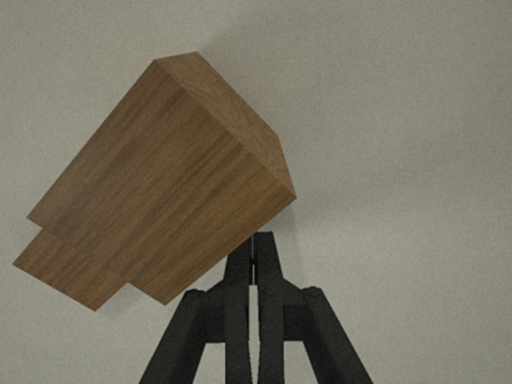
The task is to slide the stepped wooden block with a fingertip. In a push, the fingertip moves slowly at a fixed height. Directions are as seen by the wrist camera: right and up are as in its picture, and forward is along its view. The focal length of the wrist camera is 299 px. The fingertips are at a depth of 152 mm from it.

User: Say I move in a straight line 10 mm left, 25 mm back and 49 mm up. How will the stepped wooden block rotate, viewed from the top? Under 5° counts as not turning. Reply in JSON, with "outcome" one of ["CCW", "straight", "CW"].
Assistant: {"outcome": "CCW"}

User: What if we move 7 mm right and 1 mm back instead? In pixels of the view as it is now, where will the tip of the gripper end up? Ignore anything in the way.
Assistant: (266, 248)
